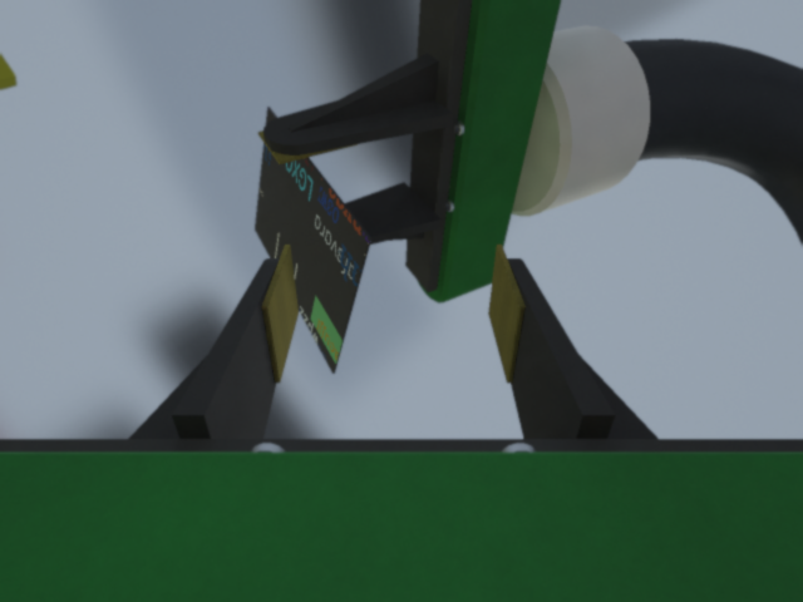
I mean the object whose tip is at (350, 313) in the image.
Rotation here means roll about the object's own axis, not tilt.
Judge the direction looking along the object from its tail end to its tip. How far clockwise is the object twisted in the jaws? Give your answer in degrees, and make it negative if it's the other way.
-15
